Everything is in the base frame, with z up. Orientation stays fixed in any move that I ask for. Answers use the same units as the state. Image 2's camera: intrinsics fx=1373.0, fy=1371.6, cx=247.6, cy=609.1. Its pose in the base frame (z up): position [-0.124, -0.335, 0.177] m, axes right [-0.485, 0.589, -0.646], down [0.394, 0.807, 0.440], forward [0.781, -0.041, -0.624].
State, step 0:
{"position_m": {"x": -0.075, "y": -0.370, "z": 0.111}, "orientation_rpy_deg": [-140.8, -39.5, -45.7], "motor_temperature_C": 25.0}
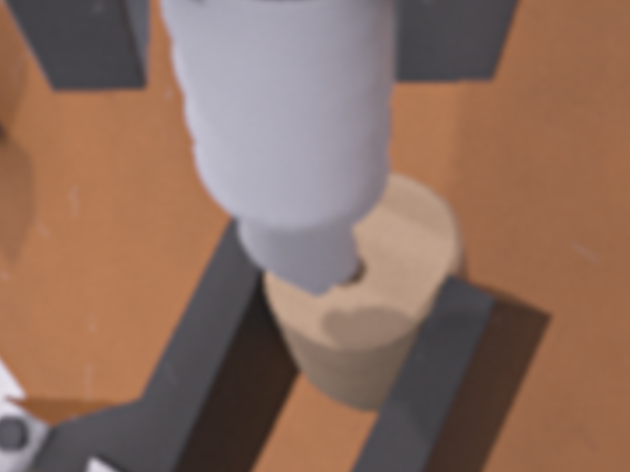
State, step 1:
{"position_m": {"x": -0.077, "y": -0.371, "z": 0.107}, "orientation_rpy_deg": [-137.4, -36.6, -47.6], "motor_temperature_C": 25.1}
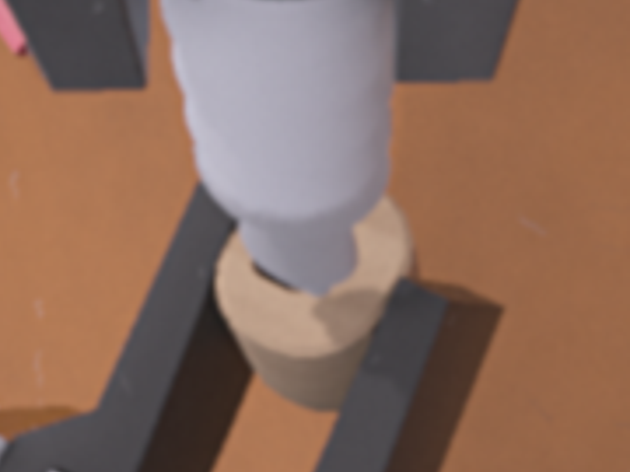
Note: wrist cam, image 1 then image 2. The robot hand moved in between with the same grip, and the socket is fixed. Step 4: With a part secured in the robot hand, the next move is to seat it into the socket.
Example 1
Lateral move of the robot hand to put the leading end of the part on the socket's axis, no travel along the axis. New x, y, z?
{"x": -0.076, "y": -0.377, "z": 0.106}
